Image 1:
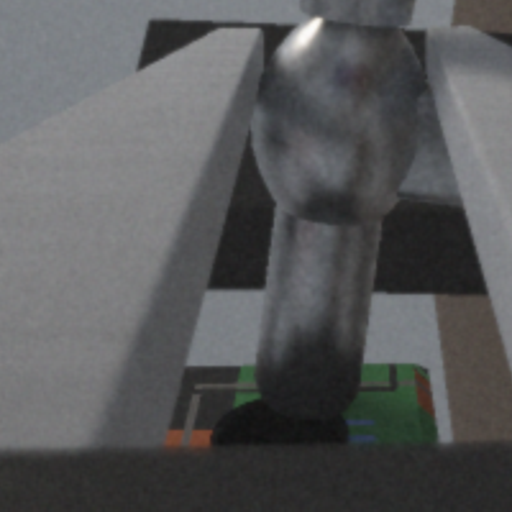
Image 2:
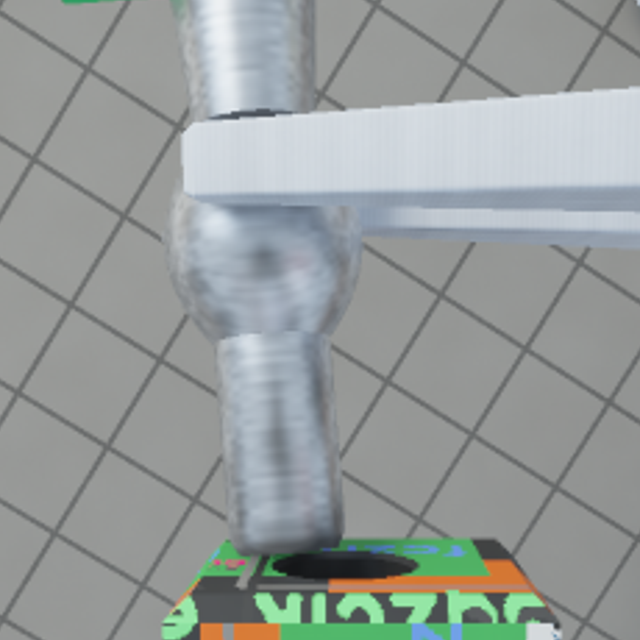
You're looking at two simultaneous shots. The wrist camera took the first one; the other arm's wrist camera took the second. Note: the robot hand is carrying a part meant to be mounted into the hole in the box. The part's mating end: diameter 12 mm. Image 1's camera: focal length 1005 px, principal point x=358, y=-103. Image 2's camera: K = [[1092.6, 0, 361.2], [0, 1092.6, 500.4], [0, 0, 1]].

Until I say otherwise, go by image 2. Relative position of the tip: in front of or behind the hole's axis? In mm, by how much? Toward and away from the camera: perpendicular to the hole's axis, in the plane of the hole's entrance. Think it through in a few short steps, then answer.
Image 2: tip at x=288, y=551, hole at x=345, y=564
Image 1: tip at x=305, y=395, hole at x=279, y=436
Let g be the gap along the axis, d the offset away from image 2's camera, and s the offset to the right in image 2
s ≈ -5.7 mm
In image 2 it looks 1.4 mm out along the axis: 0.98 g + 0.2 d + 0.01 s = 1.4
In image 1 it looks 2.9 mm across the axis (right is positive): 1.0 d - 0.03 s = 2.9
Solving: g = 0.9 mm, d = 2.7 mm
Answer: 2.7 mm behind
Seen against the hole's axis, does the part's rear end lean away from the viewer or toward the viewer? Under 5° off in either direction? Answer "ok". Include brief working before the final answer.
If it were straight, the part would be seen about 79° from end-on
It's seen about 87° from end-on
Its rear end leans 87 - 79 = 8° away from the viewer, so its tip points toward the viewer
Answer: away
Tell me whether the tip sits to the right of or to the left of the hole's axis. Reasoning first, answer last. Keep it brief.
Tip at x=288, y=551, hole at x=345, y=564
Gap along the axis ≈ 0.9 mm
Pushed straight in, it lands at x=288, y=559
Its miss has a component of 56.5 px to the left
Scale that way ≈ 9.9 px/mm
Offset = 56.5 / 9.9 = 5.7 mm
Answer: left
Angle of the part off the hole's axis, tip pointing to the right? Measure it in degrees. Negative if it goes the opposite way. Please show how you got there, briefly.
Tip at x=288, y=551
50 mm back along its center line: x=248, y=61
If it were straight, that would be at x=283, y=36
The difference has a component of 38.0 px to the left
At about 10.16 px/mm, that's 38.0 / 10.16 = 3.7 mm
Its rear end leans asin(3.7 / 50) = 4° that way, so its tip points to the right
Answer: 4
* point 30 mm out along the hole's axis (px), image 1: x=275, y=163
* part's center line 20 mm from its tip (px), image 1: x=328, y=219
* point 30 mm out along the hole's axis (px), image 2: x=344, y=258
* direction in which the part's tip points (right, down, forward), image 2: [0.08, 1.00, 0.00]
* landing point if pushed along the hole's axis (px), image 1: x=305, y=403
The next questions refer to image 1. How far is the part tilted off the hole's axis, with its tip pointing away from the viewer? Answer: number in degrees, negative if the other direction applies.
-4
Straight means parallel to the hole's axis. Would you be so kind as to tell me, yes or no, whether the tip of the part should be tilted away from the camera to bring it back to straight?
Yes
